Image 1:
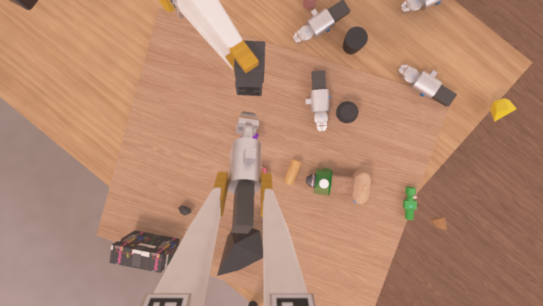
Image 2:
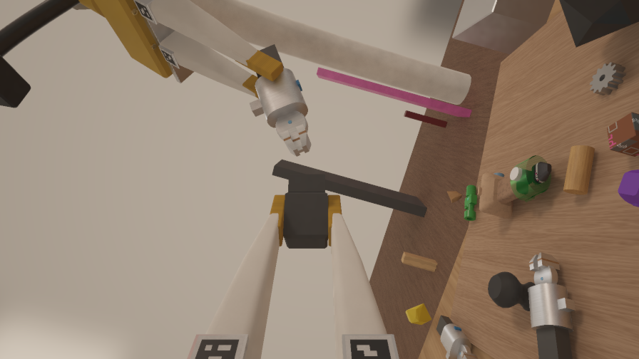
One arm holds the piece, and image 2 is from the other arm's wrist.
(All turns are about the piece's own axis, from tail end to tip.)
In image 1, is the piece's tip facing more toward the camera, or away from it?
away
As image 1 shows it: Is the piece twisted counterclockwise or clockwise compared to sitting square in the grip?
clockwise
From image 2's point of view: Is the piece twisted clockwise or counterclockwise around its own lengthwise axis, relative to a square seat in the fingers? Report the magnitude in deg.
counterclockwise, 10.9 degrees
